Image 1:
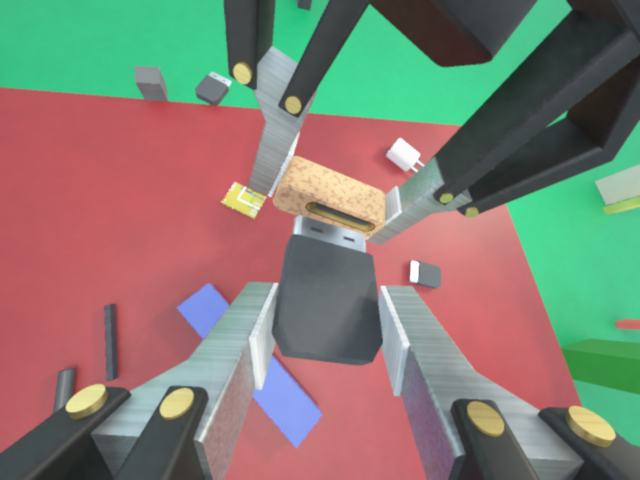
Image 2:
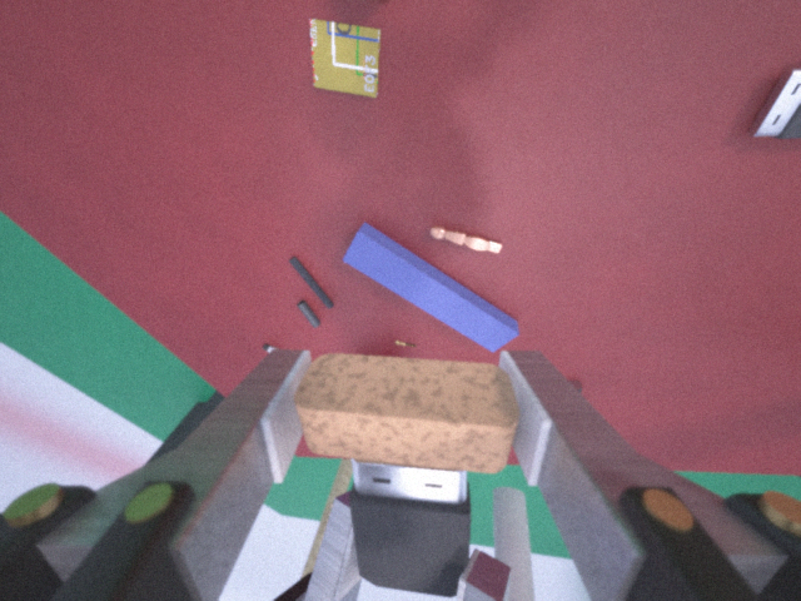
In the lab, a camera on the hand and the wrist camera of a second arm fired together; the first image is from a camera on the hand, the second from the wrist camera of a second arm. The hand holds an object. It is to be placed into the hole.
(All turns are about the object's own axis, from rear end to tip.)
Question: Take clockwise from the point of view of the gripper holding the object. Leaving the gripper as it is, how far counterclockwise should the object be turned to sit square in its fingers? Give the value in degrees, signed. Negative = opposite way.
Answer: 23

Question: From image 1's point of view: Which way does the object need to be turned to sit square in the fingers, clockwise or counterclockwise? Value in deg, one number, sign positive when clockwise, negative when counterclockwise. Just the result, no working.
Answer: -23

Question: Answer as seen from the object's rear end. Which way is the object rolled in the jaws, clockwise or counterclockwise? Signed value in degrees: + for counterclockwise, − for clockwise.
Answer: -23
